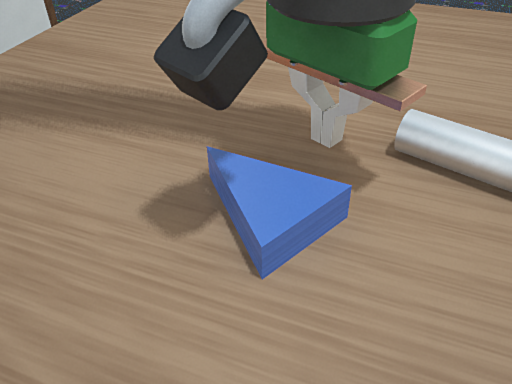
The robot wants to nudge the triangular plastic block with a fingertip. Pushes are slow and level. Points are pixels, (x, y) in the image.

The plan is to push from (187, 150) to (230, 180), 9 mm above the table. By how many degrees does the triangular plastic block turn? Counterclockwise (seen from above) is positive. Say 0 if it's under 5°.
0
